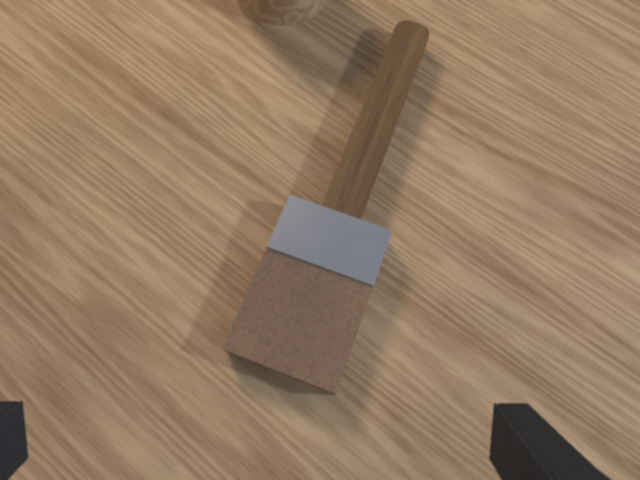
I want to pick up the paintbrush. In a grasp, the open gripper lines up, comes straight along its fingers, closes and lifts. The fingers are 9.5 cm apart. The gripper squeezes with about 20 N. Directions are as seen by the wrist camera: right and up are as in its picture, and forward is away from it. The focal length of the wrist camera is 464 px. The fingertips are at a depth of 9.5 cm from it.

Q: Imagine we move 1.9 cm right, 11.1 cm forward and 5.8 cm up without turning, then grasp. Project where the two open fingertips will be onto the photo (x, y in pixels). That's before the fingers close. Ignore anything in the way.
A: (229, 196) and (442, 198)

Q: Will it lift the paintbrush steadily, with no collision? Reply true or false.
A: false

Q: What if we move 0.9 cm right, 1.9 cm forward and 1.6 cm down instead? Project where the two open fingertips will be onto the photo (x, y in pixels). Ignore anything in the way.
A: (112, 462) and (498, 463)

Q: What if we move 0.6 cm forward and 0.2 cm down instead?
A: (45, 427) and (480, 429)

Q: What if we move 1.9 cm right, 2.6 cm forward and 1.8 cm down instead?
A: (164, 456) and (527, 457)

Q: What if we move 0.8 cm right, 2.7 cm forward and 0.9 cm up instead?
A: (120, 352) and (481, 354)

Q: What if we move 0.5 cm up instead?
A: (26, 404) and (491, 406)
